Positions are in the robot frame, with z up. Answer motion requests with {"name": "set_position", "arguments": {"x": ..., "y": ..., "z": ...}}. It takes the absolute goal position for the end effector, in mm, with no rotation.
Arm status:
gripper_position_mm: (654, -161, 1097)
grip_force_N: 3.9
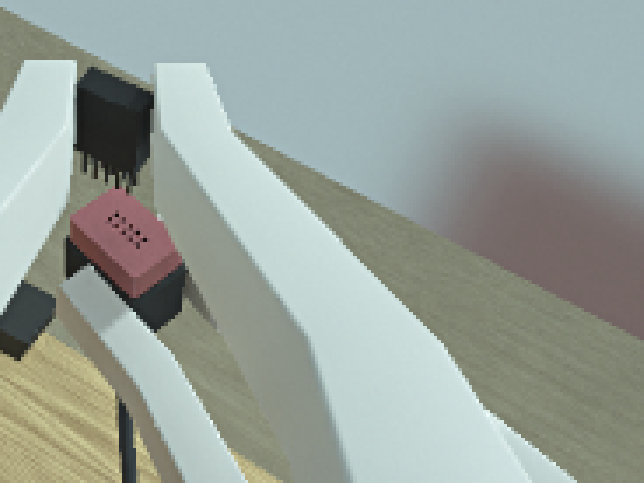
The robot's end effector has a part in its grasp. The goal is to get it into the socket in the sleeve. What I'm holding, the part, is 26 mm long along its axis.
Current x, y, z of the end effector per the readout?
(654, -161, 1097)
